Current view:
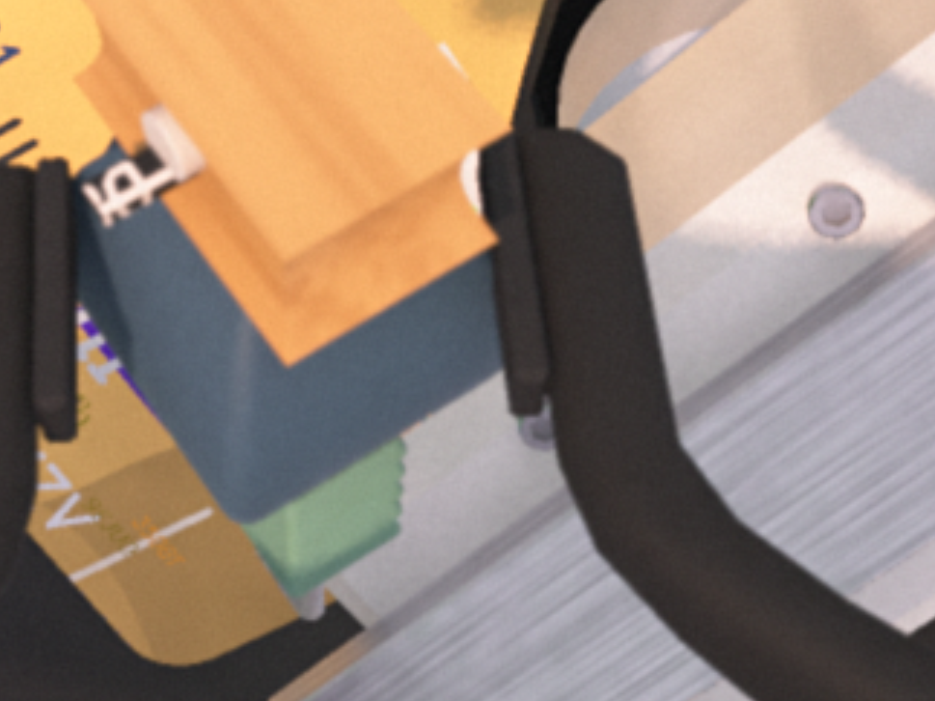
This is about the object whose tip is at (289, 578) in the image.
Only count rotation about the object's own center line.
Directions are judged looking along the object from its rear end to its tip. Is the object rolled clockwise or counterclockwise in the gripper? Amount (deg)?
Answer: Counterclockwise, 30°
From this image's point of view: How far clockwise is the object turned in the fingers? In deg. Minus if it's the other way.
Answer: -30
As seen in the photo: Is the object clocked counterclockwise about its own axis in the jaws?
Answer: Yes
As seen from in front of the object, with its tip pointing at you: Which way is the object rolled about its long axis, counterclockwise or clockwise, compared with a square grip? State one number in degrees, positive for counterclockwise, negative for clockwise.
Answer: -30
